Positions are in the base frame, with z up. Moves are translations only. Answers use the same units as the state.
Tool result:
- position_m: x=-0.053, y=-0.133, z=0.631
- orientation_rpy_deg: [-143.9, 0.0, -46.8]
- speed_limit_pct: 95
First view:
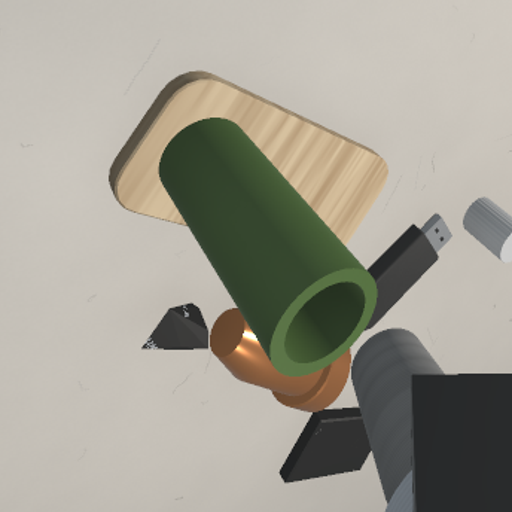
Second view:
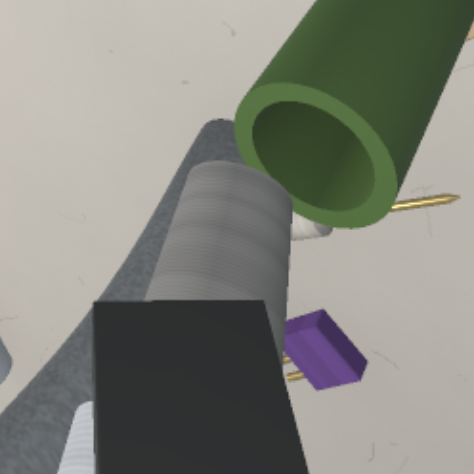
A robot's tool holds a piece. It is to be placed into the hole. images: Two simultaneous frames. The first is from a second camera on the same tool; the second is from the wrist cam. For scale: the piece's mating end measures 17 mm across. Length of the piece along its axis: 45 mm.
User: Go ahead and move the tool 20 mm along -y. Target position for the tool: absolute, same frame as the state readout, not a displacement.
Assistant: x=-0.053, y=-0.153, z=0.631
